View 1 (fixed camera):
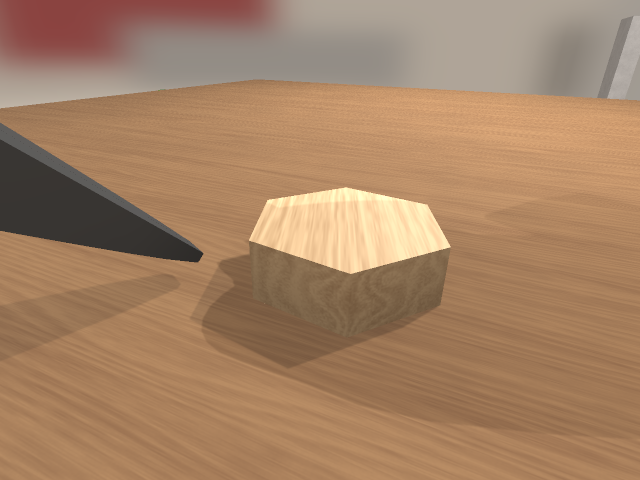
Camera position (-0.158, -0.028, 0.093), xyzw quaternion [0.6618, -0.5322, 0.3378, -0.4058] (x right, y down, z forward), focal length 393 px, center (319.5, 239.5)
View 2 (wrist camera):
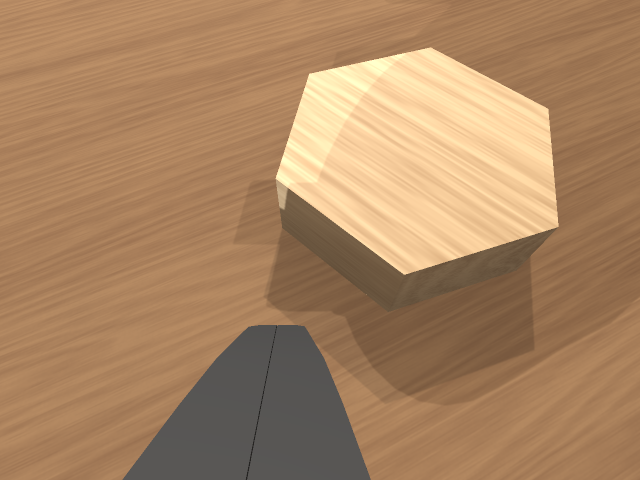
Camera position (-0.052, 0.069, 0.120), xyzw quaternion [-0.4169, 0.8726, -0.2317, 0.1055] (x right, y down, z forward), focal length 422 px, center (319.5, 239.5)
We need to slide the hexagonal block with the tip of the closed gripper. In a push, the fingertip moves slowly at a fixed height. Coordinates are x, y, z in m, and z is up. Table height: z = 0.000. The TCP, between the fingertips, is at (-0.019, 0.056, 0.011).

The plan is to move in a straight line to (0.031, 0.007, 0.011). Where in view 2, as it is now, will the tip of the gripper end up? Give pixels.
(307, 135)

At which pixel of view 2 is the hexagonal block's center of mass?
(410, 170)

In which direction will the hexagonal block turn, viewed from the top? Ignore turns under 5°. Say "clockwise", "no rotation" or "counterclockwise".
clockwise

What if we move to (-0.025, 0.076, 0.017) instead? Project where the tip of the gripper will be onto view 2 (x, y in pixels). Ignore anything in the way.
(219, 397)

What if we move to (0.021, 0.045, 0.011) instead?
(229, 213)
